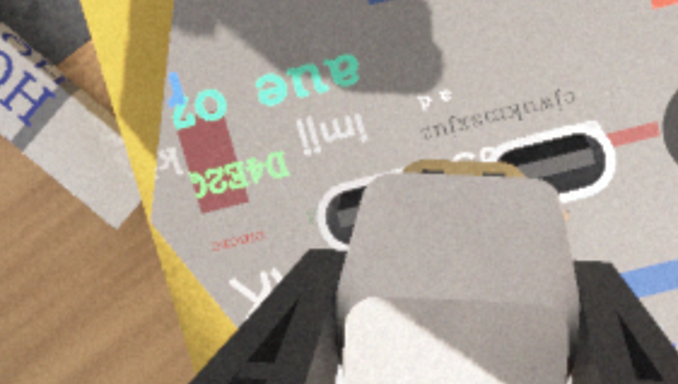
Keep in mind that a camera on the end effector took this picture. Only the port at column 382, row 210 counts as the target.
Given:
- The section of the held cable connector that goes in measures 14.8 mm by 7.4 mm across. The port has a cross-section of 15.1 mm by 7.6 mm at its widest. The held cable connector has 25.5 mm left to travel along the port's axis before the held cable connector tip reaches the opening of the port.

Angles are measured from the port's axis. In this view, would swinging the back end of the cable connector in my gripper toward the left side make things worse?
Yes
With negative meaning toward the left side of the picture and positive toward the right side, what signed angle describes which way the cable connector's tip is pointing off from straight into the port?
+2°
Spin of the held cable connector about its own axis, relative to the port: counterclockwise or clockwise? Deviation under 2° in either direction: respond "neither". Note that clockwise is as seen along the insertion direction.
Clockwise
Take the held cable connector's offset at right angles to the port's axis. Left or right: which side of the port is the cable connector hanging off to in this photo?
right
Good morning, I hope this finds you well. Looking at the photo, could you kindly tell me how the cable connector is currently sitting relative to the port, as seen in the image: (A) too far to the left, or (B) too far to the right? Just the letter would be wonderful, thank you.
B
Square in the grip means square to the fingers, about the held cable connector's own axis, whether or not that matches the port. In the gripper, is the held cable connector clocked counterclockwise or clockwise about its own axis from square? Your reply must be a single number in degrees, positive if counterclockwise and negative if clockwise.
0
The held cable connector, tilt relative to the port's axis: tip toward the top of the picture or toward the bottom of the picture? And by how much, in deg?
Up, 4°
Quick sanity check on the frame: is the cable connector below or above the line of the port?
Above
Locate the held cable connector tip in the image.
[462, 191]
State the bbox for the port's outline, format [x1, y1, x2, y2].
[325, 175, 438, 245]
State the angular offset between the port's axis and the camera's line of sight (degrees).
15°
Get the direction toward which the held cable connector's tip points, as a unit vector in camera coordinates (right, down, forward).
[0.03, -0.25, 0.97]
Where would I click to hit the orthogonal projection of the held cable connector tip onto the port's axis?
[374, 268]
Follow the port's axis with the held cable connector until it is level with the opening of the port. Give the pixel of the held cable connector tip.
[457, 143]
